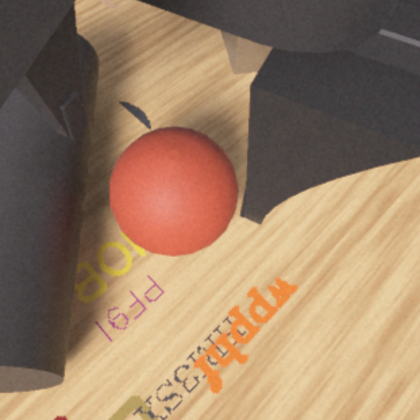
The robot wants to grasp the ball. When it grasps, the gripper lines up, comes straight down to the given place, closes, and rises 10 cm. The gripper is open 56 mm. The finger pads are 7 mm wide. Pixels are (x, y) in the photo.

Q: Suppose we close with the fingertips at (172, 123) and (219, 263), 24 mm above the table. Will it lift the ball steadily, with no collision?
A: Yes.
